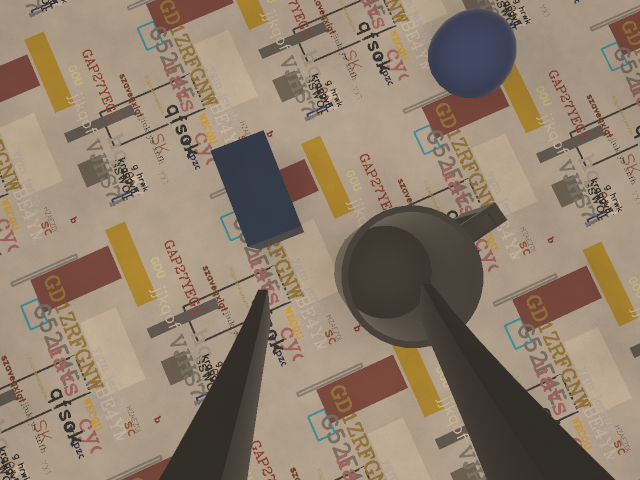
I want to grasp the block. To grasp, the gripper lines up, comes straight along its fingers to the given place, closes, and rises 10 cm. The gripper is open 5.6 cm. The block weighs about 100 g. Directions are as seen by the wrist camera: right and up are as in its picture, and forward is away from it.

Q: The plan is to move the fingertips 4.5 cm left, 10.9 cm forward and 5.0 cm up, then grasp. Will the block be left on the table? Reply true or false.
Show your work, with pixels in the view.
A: Open fingertips: (221, 199) and (308, 196)
Their height above the table: 3.7 cm
Way in: clear.
The fingers overlap it by 2.1 cm from their tips.
Width at the pads: 4.4 cm
Once gripped, the pads press on it head-on.
Weight: about 100 g
Center of mass: (261, 195)
The pads can hold that.
Answer: false

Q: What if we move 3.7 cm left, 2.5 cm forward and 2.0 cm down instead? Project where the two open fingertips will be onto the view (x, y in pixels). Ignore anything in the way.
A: (191, 342) and (320, 337)

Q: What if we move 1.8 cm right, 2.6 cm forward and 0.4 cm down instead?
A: (318, 303) and (446, 299)
